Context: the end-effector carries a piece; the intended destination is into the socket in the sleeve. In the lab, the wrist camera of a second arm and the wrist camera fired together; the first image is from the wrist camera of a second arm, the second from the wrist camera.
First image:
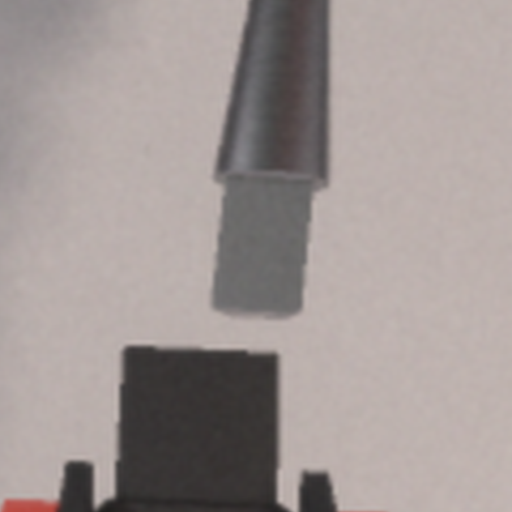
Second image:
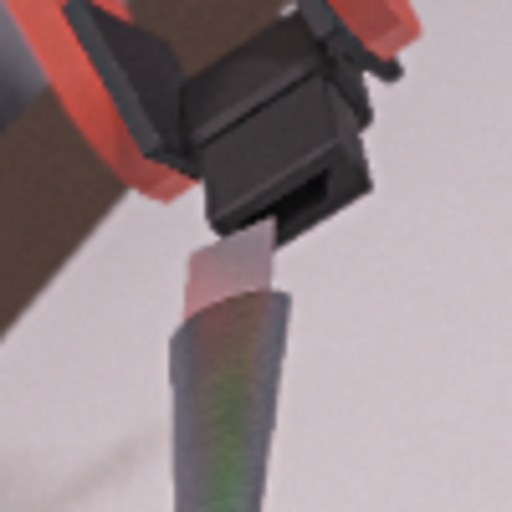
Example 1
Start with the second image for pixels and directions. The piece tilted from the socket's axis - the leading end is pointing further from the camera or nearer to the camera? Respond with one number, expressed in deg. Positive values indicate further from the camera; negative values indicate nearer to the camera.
0
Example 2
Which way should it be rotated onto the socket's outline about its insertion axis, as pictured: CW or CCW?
CCW
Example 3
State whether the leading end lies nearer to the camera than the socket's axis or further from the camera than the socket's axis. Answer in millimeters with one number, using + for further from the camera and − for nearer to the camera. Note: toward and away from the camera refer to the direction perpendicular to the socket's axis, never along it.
+0.6
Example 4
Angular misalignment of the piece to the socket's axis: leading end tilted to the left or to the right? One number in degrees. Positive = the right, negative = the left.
+5
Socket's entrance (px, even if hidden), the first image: (200, 360)
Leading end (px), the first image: (256, 314)
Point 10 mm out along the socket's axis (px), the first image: (204, 254)
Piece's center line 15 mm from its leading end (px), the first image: (273, 157)
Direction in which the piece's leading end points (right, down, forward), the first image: [-0.10, 0.95, -0.30]
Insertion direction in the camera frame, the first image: [-0.02, 0.94, -0.33]
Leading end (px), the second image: (235, 242)
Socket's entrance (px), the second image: (290, 207)
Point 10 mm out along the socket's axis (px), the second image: (300, 265)
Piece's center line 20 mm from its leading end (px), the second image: (227, 375)
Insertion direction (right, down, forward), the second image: [0.04, -0.43, 0.90]
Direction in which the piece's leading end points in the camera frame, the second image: [0.12, -0.44, 0.89]
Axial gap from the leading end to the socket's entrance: 3.7 mm
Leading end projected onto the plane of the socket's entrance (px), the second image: (233, 220)
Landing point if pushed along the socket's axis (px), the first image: (255, 355)
